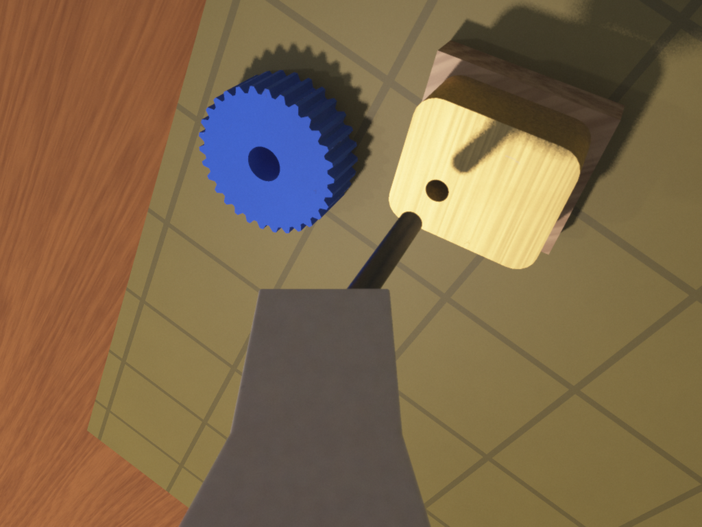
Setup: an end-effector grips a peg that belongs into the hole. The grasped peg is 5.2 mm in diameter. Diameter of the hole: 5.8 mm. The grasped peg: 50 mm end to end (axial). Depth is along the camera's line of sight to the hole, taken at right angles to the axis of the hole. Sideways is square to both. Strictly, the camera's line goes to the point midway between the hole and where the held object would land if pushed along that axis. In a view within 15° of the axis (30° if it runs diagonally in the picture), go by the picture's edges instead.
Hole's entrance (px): (437, 190)
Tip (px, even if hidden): (411, 220)
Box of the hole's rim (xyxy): [425, 179, 448, 201]
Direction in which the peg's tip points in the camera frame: [0.42, -0.56, 0.72]
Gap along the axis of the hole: 15.7 mm
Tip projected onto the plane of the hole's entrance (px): (434, 190)
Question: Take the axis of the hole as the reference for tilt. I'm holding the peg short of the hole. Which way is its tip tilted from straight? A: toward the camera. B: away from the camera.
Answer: A
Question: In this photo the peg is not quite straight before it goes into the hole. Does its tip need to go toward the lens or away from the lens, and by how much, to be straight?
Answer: Away from the lens, 3°
